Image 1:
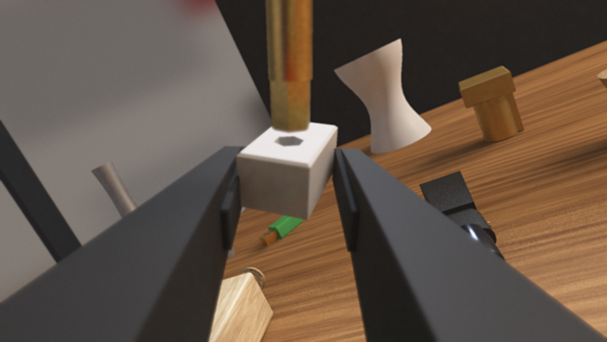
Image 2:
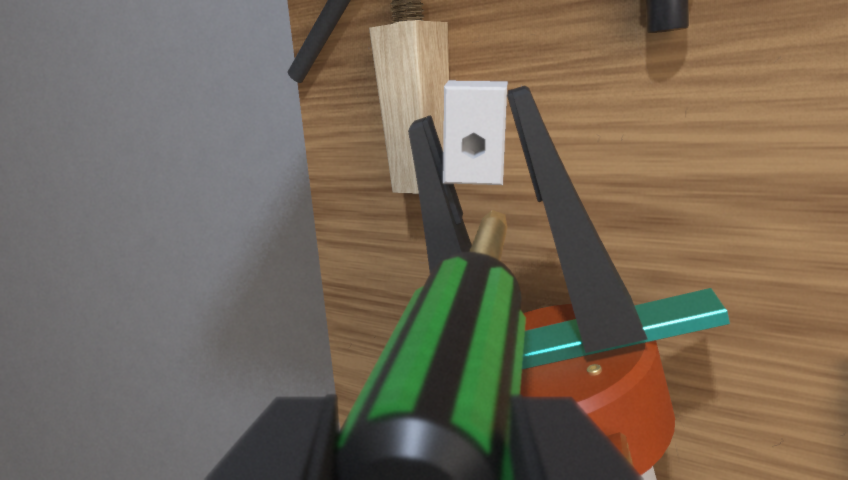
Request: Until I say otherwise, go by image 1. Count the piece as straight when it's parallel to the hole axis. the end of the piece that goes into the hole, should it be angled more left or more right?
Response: left

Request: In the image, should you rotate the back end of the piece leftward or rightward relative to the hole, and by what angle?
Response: Rightward, 2°

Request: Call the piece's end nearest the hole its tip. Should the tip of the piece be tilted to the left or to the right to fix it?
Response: The tip should be tilted to the left.

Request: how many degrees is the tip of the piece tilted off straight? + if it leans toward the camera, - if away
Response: +4°

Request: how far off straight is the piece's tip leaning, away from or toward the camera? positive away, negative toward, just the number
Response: -4°

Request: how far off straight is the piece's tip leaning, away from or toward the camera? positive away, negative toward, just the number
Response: -4°

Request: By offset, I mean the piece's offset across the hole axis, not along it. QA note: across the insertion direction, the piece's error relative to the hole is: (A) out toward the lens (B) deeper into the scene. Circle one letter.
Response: A
